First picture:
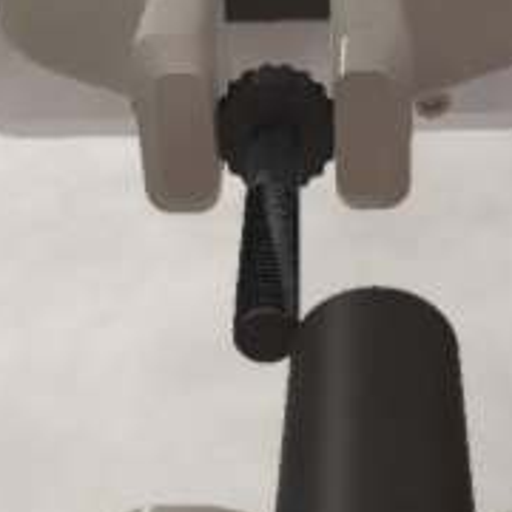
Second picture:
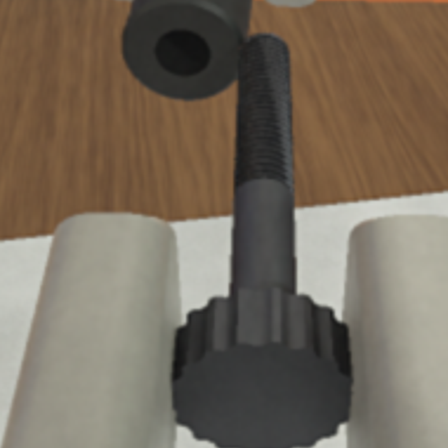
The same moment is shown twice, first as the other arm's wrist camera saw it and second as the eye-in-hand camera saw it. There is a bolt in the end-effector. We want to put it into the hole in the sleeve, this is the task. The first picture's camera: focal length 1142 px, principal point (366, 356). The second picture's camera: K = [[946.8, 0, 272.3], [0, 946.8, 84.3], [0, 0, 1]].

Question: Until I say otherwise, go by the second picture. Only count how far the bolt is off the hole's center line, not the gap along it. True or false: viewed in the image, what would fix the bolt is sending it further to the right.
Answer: False

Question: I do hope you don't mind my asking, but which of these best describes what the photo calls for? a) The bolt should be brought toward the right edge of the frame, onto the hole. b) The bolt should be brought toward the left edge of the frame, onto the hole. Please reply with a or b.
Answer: b

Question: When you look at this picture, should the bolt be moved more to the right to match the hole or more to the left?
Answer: left

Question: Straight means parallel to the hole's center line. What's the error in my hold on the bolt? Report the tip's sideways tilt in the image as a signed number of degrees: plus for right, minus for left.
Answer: -3°

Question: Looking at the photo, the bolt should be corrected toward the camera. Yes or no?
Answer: No

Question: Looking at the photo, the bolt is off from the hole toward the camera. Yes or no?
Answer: Yes

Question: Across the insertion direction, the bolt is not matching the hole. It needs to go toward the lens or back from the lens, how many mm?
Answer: Back from the lens, 2 mm.
